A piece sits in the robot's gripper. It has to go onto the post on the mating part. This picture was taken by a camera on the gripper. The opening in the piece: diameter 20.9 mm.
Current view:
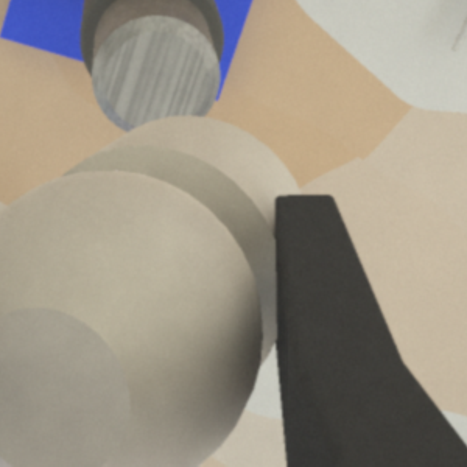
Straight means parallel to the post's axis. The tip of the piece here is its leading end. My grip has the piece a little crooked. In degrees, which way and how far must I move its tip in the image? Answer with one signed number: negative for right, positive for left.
17°
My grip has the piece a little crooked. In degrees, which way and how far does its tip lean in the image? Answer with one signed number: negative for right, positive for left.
-17°
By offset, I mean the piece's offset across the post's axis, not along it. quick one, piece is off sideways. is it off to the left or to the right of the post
to the right
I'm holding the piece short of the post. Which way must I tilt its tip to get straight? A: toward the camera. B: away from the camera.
A
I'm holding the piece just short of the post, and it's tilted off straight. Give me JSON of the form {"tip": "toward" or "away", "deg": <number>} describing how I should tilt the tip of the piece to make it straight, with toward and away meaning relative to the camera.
{"tip": "toward", "deg": 11}
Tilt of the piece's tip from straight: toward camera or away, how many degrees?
Away, 11°
